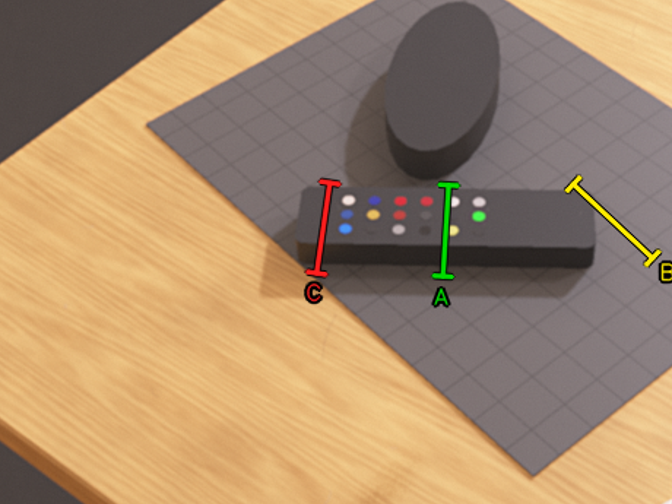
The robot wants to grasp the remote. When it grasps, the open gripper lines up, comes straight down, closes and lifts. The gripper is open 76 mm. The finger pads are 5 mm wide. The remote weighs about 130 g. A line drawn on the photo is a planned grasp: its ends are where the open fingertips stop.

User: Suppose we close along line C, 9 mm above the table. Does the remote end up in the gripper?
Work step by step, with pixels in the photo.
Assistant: Open fingertips: (316, 273) and (329, 182)
Way in: clear.
The fingers overlap it by 10 mm from their tips.
Width at the pads: 47 mm
Once gripped, the pads press on it head-on.
Weight: about 130 g
Center of mass: (445, 226), 75 mm horizontally from the middle of where it's gripped
The pads can hold that.
Answer: Yes
